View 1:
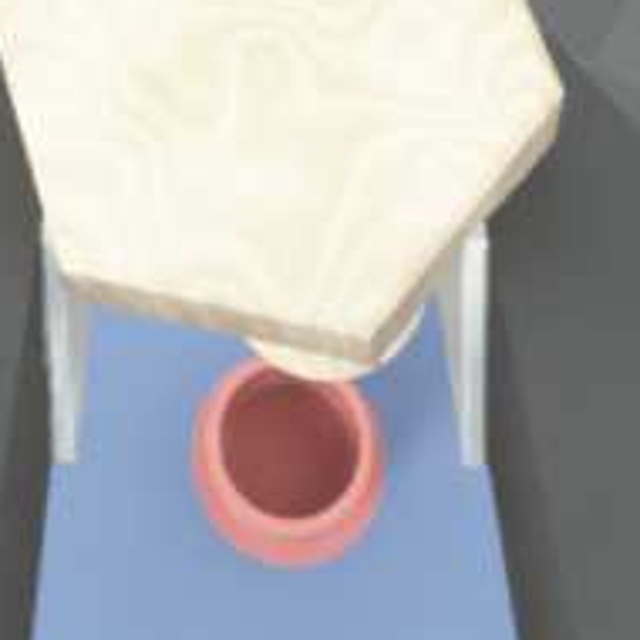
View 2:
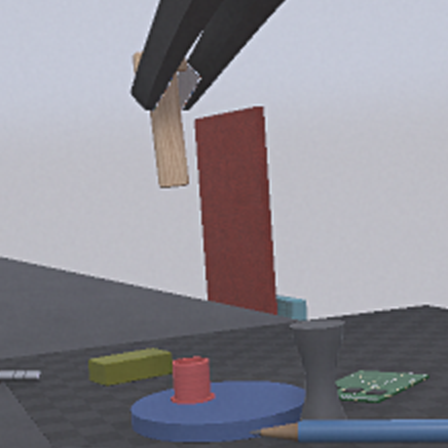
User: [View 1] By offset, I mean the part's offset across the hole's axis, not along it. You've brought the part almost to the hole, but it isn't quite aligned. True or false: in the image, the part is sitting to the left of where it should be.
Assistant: False
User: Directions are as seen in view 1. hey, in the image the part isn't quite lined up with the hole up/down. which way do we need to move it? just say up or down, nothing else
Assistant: down
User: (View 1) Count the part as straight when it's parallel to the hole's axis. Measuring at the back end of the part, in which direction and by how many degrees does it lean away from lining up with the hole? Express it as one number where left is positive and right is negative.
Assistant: +3.8°
